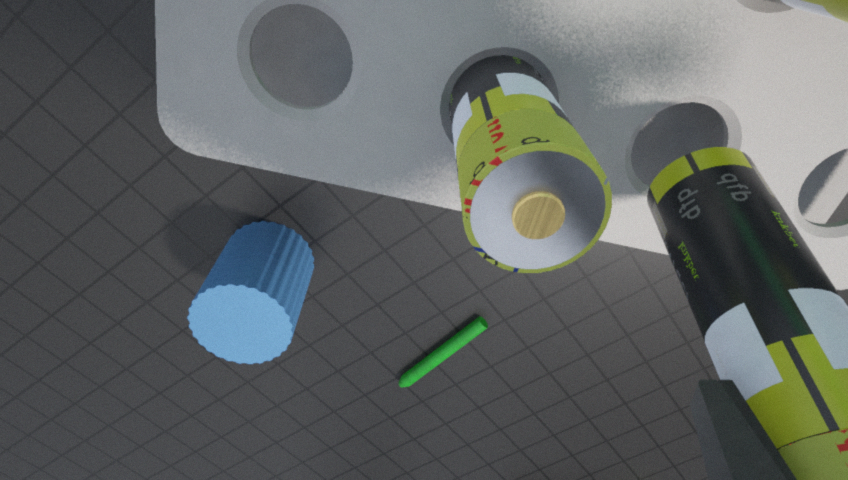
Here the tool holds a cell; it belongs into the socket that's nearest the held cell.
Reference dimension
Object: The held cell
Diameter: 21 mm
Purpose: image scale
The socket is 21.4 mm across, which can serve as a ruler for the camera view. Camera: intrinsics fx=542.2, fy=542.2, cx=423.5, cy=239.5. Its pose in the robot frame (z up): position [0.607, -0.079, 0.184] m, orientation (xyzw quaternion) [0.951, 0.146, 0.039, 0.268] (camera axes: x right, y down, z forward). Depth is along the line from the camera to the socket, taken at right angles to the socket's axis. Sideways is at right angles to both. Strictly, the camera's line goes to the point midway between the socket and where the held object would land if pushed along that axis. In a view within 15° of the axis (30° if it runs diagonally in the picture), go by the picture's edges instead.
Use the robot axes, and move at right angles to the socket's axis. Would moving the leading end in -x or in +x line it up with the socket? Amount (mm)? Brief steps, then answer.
Move down in the image ≈ -2.5 mm, along [-0.39, -0.92, 0.00]
Move away from the camera ≈ -1.1 mm, along [0.92, -0.39, 0.00]
x: -2.5 × -0.39 + -1.1 × 0.92 = 0.0 mm
Answer: 0.0 mm
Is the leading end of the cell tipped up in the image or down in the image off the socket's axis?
Up
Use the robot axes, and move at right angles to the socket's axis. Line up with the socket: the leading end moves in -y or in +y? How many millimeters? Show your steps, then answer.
Move down in the image ≈ -2.5 mm, along [-0.39, -0.92, 0.00]
Move away from the camera ≈ -1.1 mm, along [0.92, -0.39, 0.00]
y: -2.5 × -0.92 + -1.1 × -0.39 = 2.7 mm
Answer: +y, 2.7 mm
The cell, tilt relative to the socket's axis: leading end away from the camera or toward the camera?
Toward
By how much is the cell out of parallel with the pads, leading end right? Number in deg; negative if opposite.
-1
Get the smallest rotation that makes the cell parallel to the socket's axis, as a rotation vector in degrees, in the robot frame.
[-15, -6, 0]
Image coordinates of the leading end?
x=699, y=186
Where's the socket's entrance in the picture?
x=682, y=151
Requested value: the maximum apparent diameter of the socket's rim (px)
106 px
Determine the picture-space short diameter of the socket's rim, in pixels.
81 px
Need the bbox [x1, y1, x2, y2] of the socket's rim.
[633, 105, 732, 194]
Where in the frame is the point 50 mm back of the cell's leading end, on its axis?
x=820, y=417
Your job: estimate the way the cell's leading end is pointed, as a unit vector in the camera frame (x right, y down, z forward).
[-0.01, -0.74, 0.67]
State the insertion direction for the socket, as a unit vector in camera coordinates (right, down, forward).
[0.00, -0.52, 0.85]
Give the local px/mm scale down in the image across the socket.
4.9
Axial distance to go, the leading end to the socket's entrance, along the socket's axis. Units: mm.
12.1 mm
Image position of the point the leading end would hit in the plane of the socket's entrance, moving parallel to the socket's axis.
x=676, y=162
